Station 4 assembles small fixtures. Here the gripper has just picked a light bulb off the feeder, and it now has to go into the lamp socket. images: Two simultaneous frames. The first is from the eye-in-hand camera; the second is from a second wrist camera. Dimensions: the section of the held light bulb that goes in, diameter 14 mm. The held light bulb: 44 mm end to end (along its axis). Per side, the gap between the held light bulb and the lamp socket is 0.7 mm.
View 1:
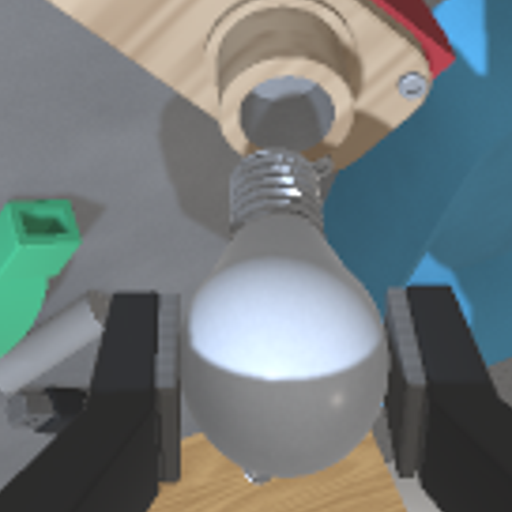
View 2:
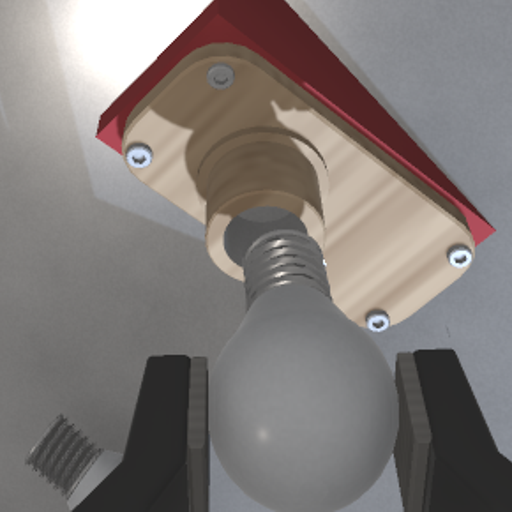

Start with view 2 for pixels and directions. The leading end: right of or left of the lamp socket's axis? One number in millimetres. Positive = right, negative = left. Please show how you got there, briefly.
Leading end at (283, 260), lamp socket at (265, 240)
Gap along the axis ≈ 9.9 mm
Pushed straight in, it lands at (280, 221)
Its miss has a component of 15.7 px right
Scale that way ≈ 5.56 px/mm
Offset = 15.7 / 5.56 = 2.8 mm
=> 2.8
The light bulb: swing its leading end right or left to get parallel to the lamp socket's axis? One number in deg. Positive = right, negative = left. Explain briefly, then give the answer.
Leading end at (283, 260)
30 mm back along its center line: (302, 404)
If it were straight, that would be at (295, 411)
The difference has a component of 7.1 px right
At about 7.17 px/mm, that's 7.1 / 7.17 = 1.0 mm
Its back end leans asin(1.0 / 30) = 2° that way, so its leading end points left
=> 2
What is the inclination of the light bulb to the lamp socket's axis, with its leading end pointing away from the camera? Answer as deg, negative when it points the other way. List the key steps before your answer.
If it were straight, the light bulb would be seen about 43° from end-on
It's seen about 40° from end-on
Its back end leans 43 - 40 = 3° closer to the camera, so its leading end points farther from the camera
=> 3
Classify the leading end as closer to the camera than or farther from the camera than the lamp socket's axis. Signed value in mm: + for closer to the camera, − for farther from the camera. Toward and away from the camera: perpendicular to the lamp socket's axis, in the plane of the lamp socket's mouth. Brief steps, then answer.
View 2: leading end at (283, 260), lamp socket at (265, 240)
View 1: leading end at (274, 179), lamp socket at (286, 115)
Let g be the gap along the axis, d the offset away from view 2's camera, and s the offset to the right in view 2
s ≈ 2.8 mm
In view 2 it looks 3.4 mm out along the axis: 0.66 g + 0.75 d - 0.01 s = 3.4
In view 1 it looks 9.3 mm out along the axis: 0.63 g - 0.78 d - 0.05 s = 9.3
Solving: g = 9.9 mm, d = -4.1 mm
=> 4.1
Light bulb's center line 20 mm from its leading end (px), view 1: (279, 288)
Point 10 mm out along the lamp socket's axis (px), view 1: (291, 158)
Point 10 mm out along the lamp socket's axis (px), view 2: (268, 280)
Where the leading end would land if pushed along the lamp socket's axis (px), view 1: (270, 137)
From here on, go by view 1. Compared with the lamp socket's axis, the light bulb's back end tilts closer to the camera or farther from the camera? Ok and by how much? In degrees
2° farther
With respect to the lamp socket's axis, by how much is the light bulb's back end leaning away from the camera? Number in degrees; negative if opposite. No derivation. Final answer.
2
